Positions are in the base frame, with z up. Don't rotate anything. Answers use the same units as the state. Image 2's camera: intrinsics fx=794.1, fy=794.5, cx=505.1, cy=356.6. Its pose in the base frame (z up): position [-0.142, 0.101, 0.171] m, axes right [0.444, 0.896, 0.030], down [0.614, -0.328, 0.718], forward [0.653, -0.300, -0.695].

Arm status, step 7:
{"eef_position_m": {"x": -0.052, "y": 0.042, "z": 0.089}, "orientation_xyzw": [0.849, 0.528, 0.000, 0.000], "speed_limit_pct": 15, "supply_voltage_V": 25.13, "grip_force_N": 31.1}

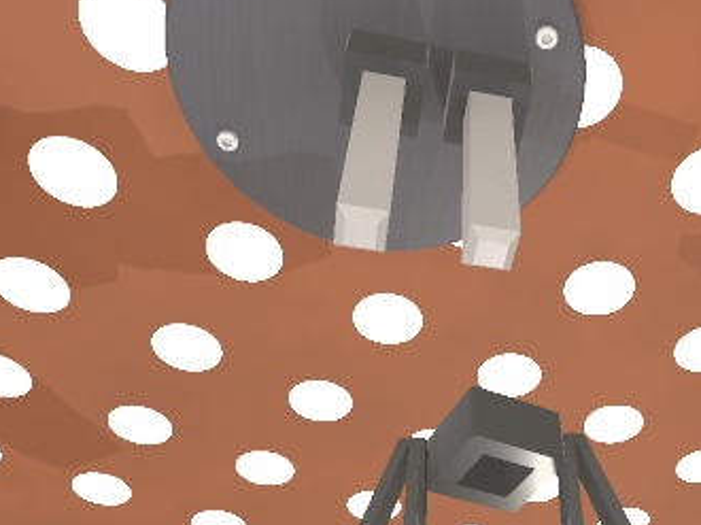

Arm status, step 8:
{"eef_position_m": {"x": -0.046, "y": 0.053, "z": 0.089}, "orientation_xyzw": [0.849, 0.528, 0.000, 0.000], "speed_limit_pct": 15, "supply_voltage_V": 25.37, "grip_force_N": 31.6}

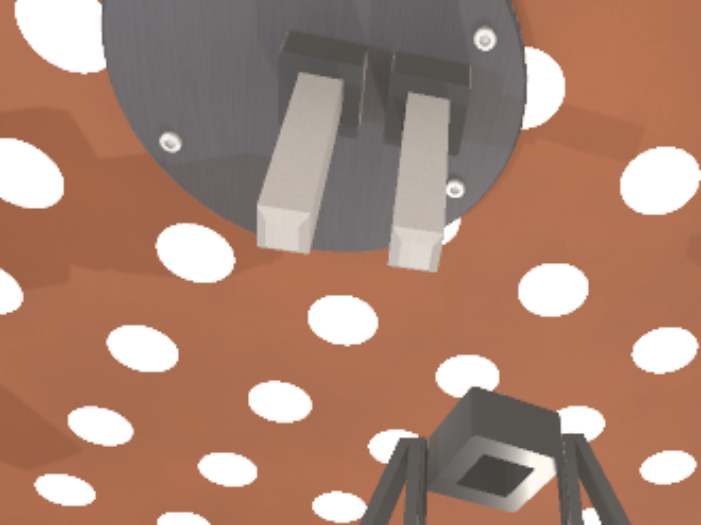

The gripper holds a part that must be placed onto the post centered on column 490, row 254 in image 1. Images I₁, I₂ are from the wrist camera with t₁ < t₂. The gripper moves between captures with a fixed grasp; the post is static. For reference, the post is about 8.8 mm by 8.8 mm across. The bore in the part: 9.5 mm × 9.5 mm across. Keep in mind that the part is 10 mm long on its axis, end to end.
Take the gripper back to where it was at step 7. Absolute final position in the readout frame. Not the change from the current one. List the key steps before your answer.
Now at {"x": -0.046, "y": 0.053, "z": 0.089}
Move by {"x": -0.006, "y": -0.011, "z": 0.000}
x: -0.046 - 0.006 = -0.052
y: 0.053 - 0.011 = 0.042
z: 0.089 + 0.000 = 0.089
Answer: {"x": -0.052, "y": 0.042, "z": 0.089}
